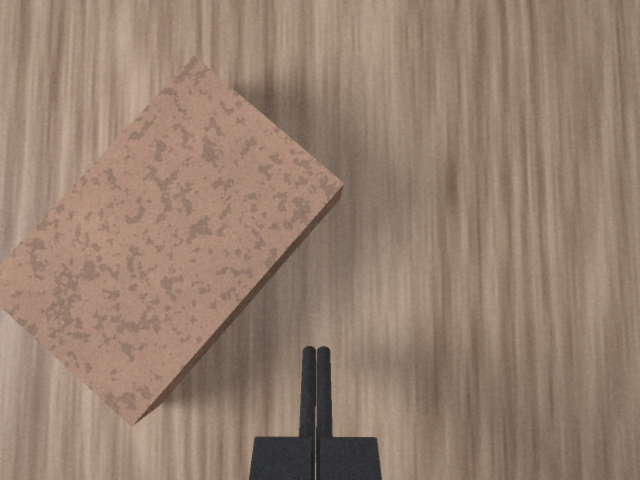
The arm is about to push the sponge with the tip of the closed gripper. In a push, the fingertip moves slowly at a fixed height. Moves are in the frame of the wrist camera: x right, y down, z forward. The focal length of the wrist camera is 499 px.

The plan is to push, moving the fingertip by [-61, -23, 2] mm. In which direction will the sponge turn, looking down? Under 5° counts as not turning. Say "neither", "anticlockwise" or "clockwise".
clockwise

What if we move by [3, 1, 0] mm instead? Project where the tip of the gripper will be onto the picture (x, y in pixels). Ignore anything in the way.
[325, 360]

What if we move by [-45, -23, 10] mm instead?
[188, 285]
